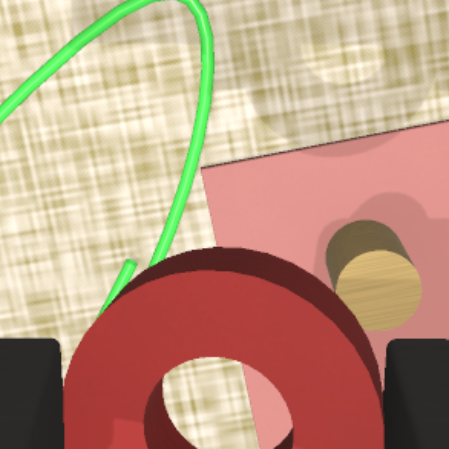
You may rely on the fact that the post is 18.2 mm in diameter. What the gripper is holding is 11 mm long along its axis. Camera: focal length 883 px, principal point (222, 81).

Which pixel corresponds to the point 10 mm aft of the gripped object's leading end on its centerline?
(218, 428)

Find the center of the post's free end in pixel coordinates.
(378, 291)

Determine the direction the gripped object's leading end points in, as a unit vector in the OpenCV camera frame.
[0.16, -0.10, 0.98]

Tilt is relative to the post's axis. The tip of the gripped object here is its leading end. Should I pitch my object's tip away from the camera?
No.

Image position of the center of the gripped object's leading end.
(230, 392)

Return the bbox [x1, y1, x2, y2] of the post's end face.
[335, 250, 421, 331]

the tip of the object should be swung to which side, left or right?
left

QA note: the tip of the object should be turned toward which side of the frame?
Left

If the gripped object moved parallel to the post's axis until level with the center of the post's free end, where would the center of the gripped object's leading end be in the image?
(227, 228)

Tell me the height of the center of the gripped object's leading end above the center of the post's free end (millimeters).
65.1

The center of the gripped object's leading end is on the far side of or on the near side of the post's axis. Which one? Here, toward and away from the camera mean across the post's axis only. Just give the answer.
near side

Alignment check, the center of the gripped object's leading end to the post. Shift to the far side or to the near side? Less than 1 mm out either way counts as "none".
far side

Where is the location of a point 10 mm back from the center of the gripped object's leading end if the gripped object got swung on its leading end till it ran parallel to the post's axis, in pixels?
(231, 435)
